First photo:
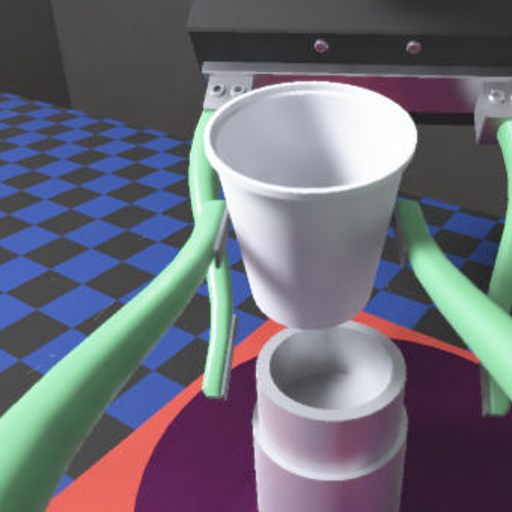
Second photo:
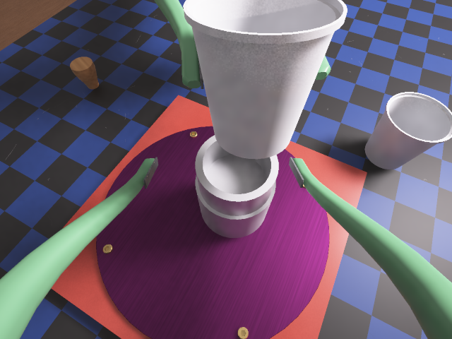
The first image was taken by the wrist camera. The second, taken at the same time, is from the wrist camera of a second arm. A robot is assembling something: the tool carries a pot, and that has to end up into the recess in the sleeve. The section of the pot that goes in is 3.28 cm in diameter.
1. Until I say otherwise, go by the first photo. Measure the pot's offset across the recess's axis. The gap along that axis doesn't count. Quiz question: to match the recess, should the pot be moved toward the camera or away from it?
Toward it
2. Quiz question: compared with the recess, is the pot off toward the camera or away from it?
Away from it
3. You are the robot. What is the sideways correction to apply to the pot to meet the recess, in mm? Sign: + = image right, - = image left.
+5.6 mm
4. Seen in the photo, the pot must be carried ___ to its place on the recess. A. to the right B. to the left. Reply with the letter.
A
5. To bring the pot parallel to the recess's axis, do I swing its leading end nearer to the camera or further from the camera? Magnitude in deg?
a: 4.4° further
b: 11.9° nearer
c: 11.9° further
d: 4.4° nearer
b
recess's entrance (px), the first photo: x=330, y=364
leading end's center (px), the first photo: x=312, y=283
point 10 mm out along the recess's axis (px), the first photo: x=331, y=337
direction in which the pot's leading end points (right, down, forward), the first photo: [0.00, 0.77, 0.64]
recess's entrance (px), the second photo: x=236, y=162
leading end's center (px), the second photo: x=252, y=131
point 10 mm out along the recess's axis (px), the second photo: x=237, y=152
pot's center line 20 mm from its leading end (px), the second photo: x=256, y=90
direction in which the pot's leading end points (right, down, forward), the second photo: [0.01, 0.67, 0.75]
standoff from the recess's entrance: 27.3 mm
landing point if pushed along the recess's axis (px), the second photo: x=247, y=164
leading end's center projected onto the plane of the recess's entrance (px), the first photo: x=312, y=360
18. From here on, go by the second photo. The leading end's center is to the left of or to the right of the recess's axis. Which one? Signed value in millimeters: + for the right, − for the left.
5.7
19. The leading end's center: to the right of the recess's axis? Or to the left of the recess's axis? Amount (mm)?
right, 5.7 mm
